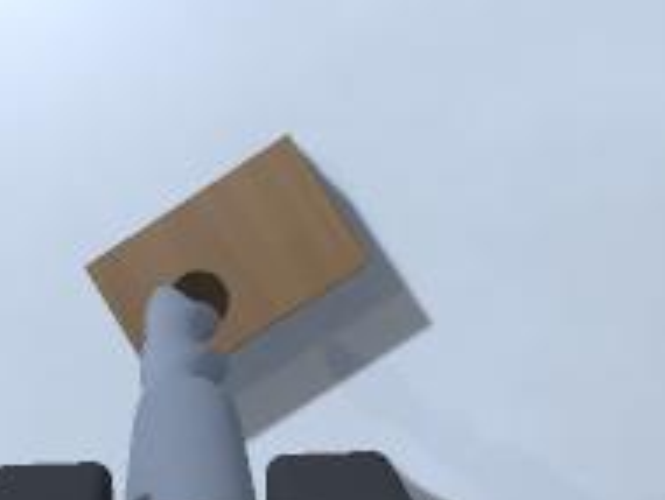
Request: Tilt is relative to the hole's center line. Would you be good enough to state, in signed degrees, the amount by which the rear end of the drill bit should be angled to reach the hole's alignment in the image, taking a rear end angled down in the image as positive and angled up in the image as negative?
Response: -6°

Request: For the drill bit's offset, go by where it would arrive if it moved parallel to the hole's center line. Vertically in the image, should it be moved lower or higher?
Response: Lower

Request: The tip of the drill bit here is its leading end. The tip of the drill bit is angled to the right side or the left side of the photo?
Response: It is angled to the left side.

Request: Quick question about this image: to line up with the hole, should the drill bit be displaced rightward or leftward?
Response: It should be displaced leftward.
